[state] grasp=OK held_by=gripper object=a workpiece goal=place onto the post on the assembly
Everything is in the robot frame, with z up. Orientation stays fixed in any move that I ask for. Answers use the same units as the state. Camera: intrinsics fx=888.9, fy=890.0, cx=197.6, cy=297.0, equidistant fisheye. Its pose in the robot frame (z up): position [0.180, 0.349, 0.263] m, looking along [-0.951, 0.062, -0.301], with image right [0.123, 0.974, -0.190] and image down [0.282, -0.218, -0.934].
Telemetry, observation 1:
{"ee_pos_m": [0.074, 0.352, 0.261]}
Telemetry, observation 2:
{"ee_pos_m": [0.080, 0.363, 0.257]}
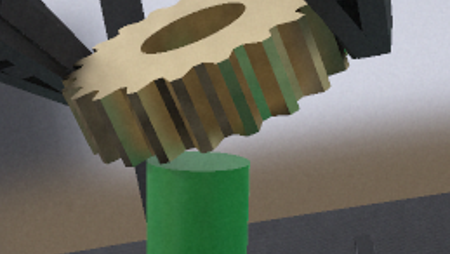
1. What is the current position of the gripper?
[0.080, 0.363, 0.257]
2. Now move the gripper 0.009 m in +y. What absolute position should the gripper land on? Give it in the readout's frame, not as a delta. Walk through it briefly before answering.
Now at [0.080, 0.363, 0.257]
Move by [0.000, 0.009, 0.000]
x: 0.080 + 0.000 = 0.080
y: 0.363 + 0.009 = 0.372
z: 0.257 + 0.000 = 0.257
Final answer: [0.080, 0.372, 0.257]
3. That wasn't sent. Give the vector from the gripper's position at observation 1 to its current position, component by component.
[0.006, 0.011, -0.004]
